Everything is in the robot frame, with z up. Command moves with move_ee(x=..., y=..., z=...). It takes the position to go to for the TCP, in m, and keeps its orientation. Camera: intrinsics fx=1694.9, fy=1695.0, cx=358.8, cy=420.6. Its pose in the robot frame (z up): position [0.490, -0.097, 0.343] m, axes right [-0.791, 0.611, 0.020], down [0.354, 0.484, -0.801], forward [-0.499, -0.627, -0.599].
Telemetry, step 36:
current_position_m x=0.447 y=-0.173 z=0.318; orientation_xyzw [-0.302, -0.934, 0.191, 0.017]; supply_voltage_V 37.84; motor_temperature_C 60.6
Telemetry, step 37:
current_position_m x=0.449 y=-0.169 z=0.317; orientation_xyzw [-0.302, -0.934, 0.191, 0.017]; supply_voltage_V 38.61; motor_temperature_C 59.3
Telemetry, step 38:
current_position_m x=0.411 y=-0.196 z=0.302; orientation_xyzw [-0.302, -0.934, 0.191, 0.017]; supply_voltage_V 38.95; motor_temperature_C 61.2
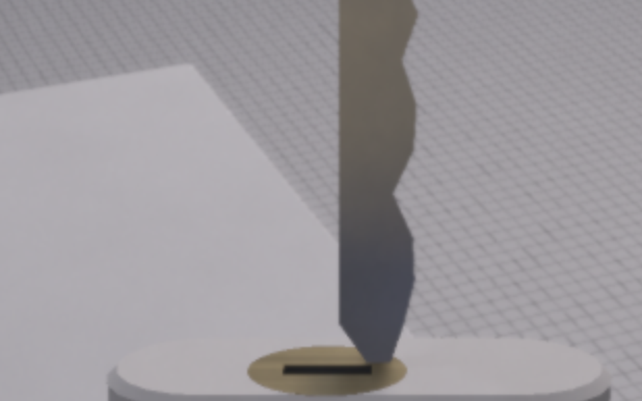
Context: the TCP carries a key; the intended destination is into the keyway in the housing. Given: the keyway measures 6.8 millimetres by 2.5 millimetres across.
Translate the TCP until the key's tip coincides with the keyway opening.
move_ee(x=0.415, y=-0.197, z=0.302)

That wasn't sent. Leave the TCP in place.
move_ee(x=0.411, y=-0.196, z=0.302)
